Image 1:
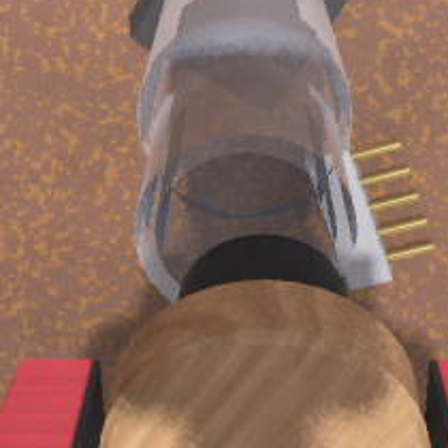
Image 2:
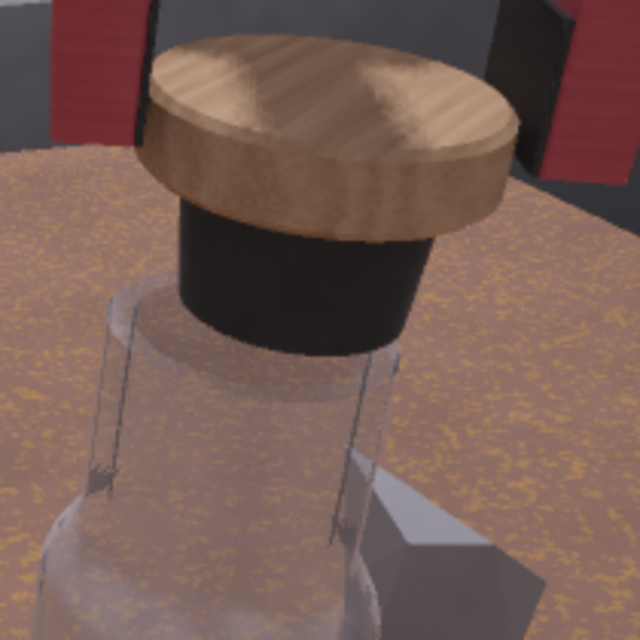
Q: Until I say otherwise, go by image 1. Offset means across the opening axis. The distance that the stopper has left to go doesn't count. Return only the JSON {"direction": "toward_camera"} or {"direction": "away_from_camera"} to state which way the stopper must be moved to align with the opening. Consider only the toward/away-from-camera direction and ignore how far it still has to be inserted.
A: {"direction": "toward_camera"}
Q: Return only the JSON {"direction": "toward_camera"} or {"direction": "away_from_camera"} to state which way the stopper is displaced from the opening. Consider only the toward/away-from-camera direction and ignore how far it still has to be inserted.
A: {"direction": "away_from_camera"}
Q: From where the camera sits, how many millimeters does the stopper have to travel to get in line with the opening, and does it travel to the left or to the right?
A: 2.3 mm, to the left
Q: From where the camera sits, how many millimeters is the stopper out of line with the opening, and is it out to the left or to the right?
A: 2.3 mm, to the right
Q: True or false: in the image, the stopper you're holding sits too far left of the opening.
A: False
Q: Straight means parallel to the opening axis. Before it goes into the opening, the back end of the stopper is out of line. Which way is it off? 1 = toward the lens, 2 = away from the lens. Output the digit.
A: 2
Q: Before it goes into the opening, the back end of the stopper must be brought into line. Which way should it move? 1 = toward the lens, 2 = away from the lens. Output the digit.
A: 1
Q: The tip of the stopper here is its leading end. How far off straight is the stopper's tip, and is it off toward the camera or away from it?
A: 2°, toward the camera
